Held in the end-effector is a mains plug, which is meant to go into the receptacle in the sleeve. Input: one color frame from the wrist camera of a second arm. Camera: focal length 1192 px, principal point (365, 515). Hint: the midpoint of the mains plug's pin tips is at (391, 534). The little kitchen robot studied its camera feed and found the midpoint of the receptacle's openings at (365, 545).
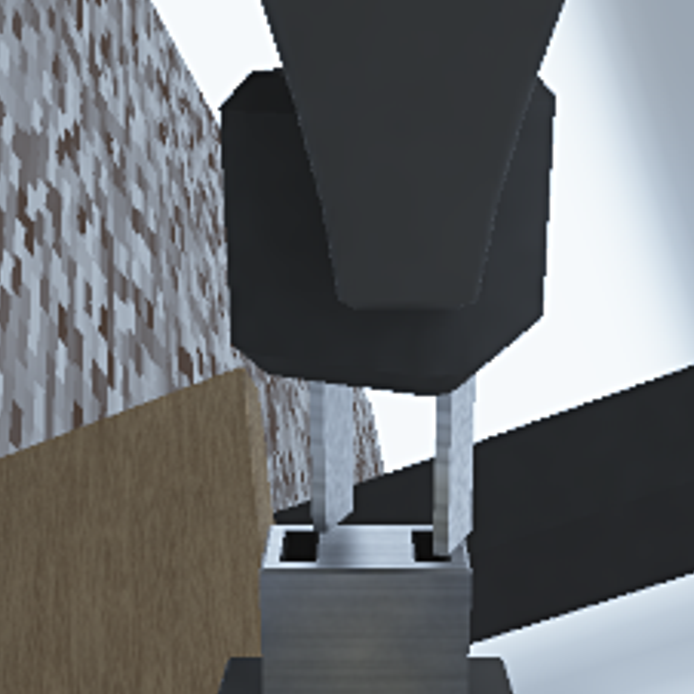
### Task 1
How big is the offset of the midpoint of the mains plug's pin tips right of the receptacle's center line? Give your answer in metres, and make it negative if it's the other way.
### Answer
0.003
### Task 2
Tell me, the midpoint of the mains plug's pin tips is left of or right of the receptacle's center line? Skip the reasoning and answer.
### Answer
right
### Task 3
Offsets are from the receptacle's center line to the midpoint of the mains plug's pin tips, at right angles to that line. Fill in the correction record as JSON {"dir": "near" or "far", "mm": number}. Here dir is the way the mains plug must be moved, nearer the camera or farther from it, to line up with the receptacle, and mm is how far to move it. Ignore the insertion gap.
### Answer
{"dir": "near", "mm": 2}
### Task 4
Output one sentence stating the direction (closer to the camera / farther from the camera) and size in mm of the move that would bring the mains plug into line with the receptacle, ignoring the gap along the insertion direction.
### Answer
Move it 2 mm closer to the camera.
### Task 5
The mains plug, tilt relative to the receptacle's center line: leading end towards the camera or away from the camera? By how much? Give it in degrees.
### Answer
away, 4 degrees
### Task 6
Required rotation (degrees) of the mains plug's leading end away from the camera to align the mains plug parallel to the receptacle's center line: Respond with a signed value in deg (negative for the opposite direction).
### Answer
-4
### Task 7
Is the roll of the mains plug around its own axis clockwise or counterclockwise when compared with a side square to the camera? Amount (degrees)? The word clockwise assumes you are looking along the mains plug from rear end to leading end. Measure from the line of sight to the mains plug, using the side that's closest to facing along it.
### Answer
clockwise, 23 degrees
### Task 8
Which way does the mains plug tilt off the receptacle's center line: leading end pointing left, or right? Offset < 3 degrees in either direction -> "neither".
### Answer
neither
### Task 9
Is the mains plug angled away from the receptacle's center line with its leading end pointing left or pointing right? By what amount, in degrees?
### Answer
0 degrees
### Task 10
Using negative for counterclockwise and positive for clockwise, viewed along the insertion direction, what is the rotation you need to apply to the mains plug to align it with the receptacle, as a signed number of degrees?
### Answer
-25°
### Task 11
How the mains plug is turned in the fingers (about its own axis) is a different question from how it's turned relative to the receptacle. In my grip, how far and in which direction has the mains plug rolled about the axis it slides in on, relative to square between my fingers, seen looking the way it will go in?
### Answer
25° clockwise
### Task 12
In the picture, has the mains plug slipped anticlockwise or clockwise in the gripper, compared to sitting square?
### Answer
clockwise
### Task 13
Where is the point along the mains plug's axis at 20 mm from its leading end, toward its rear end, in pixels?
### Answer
(392, 336)
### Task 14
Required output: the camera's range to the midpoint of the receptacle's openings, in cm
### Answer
11.6 cm
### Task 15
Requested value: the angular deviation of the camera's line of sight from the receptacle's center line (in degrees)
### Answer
68 degrees
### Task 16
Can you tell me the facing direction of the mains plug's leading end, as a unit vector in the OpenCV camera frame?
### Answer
[0.00, 0.91, 0.41]
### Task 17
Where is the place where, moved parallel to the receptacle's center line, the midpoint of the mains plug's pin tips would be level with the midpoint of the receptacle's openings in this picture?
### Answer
(391, 538)
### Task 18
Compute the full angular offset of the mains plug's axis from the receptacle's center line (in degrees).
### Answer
4 degrees
